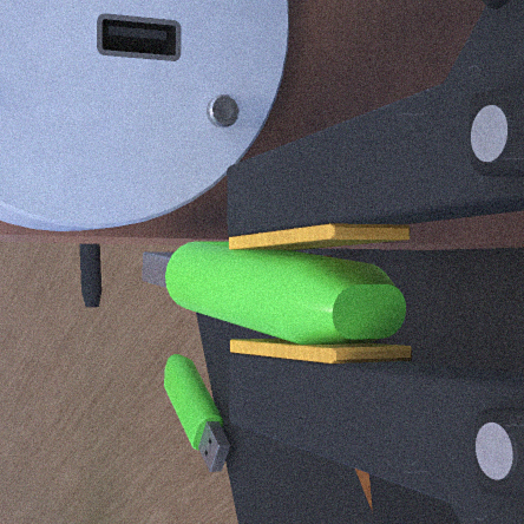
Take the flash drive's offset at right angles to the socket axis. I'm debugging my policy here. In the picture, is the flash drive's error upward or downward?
Downward
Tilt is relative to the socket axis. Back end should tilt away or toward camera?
toward
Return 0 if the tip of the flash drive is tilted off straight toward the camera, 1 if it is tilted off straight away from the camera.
0
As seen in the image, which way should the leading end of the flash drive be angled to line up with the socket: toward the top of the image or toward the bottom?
bottom
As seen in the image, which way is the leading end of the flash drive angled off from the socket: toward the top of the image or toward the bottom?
top
